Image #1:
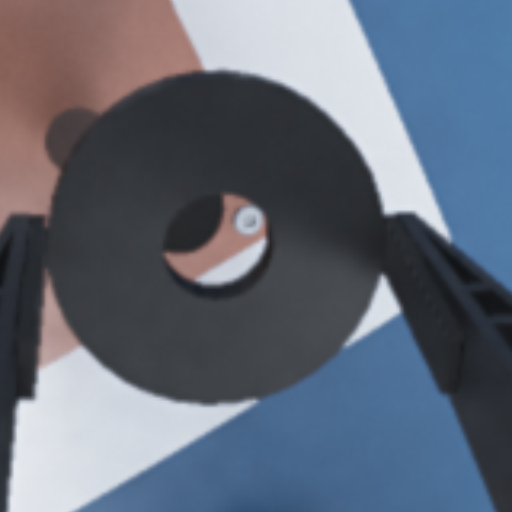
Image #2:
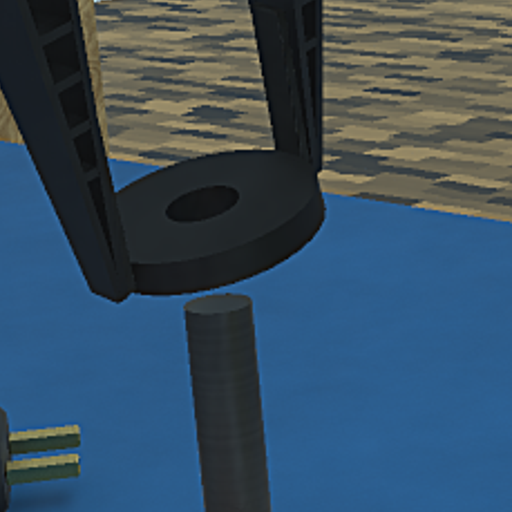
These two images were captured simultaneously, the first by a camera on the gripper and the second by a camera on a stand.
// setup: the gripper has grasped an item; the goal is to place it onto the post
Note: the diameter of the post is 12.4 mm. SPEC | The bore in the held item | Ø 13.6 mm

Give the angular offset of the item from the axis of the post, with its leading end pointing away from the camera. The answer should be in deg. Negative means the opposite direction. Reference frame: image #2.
11
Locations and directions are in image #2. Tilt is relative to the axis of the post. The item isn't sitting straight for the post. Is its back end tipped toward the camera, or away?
Toward
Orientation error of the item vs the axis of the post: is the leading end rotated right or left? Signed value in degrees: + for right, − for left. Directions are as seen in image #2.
9
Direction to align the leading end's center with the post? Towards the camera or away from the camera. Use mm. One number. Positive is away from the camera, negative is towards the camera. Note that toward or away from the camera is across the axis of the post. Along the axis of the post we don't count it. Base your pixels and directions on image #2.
0.1
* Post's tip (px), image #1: (182, 210)
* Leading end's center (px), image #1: (213, 232)
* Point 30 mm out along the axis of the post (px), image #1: (263, 264)
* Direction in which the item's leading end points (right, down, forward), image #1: [0.00, -0.18, 0.98]
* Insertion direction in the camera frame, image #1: [-0.25, -0.14, 0.96]
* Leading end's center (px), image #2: (211, 236)
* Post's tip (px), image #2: (217, 303)
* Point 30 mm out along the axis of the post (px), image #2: (202, 143)
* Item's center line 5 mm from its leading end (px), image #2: (204, 212)
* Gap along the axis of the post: 12.8 mm
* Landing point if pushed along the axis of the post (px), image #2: (218, 303)
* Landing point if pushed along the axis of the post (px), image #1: (182, 212)
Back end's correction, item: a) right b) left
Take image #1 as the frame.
a
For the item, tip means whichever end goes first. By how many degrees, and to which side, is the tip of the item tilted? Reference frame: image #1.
14° to the right
